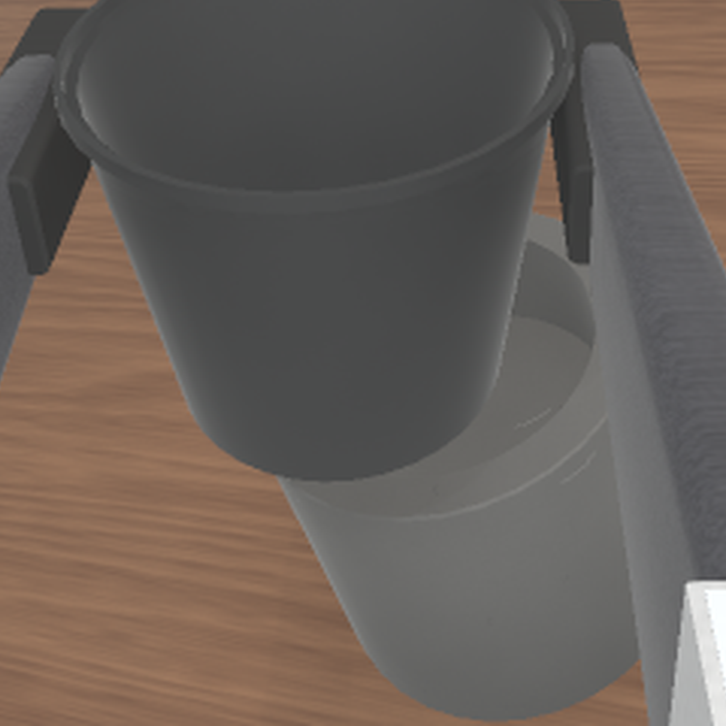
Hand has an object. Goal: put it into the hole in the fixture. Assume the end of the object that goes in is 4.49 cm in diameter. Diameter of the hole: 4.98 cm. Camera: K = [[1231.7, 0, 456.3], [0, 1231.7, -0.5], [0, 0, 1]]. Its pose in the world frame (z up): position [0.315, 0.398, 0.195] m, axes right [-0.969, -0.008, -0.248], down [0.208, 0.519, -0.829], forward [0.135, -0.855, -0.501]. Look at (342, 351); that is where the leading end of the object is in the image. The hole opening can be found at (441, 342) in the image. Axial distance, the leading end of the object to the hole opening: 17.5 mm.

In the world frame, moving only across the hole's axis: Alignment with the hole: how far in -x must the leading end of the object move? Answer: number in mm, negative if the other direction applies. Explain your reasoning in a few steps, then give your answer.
Move right ≈ 14.1 mm, along [-0.95, -0.32, 0.00]
Move away from the camera ≈ 11.5 mm, along [0.32, -0.95, 0.00]
x: 14.1 × -0.95 + 11.5 × 0.32 = -9.7 mm
Answer: 9.7
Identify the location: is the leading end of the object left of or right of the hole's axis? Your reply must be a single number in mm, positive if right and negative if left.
-14.1
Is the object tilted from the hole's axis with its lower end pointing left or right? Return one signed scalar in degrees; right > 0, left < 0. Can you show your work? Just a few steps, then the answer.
Lower end at (342, 351)
50 mm back along its center line: (318, 50)
If it were straight, that would be at (221, 70)
The difference has a component of 97.3 px right
At about 8.29 px/mm, that's 97.3 / 8.29 = 11.7 mm
Its upper end leans asin(11.7 / 50) = 14° that way, so its lower end points left
Answer: -14
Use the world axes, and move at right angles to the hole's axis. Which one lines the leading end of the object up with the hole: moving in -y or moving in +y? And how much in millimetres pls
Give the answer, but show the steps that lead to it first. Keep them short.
Move right ≈ 14.1 mm, along [-0.95, -0.32, 0.00]
Move away from the camera ≈ 11.5 mm, along [0.32, -0.95, 0.00]
y: 14.1 × -0.32 + 11.5 × -0.95 = -15.4 mm
Answer: 15.4 mm -y
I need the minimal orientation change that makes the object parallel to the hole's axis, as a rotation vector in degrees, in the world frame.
[-2, 14, 0]
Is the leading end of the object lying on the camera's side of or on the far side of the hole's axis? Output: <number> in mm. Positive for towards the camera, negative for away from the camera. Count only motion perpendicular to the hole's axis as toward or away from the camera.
11.5
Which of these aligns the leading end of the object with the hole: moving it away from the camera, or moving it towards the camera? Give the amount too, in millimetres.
11.5 mm away
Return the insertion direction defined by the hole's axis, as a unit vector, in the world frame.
[0.00, 0.00, -1.00]
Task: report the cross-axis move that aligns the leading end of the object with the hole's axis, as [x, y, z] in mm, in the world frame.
[-9.6, -15.4, 0.0]
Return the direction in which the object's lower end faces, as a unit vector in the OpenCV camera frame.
[0.01, 0.88, 0.48]
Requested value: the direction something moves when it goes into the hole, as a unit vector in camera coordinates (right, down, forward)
[0.25, 0.83, 0.50]
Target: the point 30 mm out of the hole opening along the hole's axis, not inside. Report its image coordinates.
(389, 201)
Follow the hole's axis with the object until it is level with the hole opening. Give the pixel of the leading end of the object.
(377, 432)
